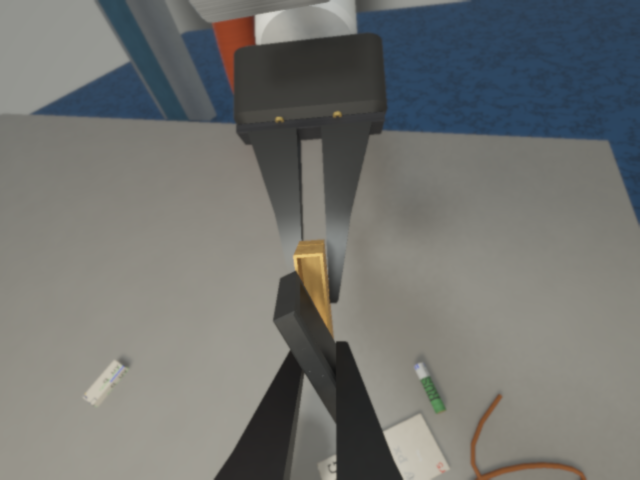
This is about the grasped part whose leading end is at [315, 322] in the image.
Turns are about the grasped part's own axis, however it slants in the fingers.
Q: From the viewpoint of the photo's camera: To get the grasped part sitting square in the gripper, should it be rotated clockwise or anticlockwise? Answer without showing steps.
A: clockwise
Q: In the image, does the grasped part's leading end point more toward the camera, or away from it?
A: away
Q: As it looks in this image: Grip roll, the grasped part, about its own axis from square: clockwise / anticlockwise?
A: anticlockwise
